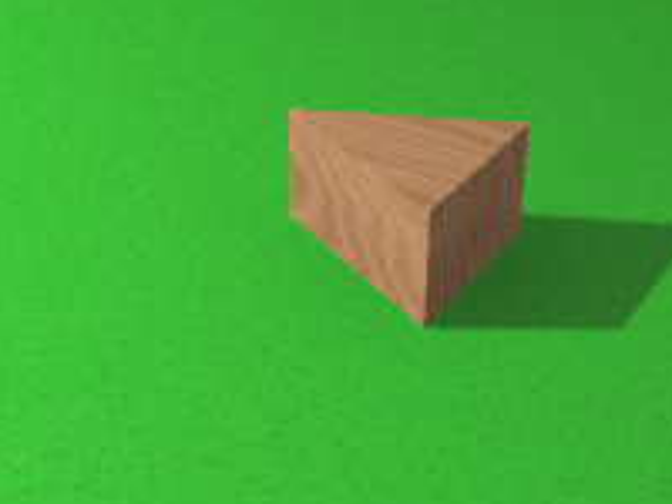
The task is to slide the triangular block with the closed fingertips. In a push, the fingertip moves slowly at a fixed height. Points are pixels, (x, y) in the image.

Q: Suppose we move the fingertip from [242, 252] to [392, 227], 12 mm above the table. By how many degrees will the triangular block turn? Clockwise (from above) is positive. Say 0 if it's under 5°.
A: 0

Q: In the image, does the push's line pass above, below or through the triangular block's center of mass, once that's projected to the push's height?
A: Through it
